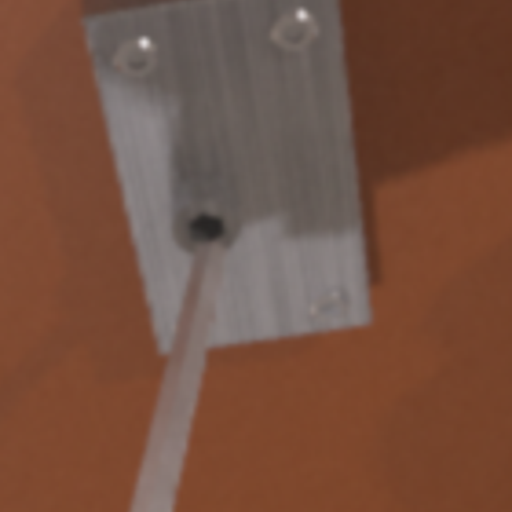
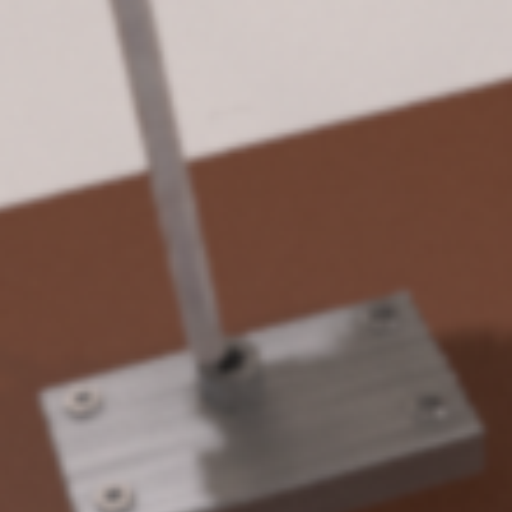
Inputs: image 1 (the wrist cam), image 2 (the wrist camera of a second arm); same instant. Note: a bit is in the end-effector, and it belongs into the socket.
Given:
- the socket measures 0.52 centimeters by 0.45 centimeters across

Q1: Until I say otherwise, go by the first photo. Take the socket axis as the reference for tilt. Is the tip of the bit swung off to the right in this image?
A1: Yes.
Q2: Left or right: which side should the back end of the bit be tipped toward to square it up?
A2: Right
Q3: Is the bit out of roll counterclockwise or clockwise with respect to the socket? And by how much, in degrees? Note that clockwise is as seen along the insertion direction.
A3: Hard to tell from this view: somewhere between 19.0° clockwise and 10.0° counterclockwise. A closer look or another angle would help.
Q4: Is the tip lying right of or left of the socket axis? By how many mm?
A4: 1 mm right
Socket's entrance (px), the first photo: (205, 228)
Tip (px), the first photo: (211, 253)
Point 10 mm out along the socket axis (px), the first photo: (209, 279)
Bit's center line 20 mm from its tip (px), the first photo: (186, 361)
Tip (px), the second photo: (208, 356)
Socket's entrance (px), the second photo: (228, 359)
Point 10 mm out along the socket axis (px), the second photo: (218, 304)
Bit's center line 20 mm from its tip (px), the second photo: (179, 222)
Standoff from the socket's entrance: 2 mm
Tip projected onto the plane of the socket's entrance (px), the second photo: (210, 366)
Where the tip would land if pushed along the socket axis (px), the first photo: (211, 243)
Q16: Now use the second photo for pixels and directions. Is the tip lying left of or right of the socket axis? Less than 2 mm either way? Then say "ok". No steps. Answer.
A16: Left
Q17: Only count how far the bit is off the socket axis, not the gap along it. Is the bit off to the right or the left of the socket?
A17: It's off to the left.
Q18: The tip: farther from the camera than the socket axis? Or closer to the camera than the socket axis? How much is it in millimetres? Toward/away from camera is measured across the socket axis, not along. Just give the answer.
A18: 1 mm closer
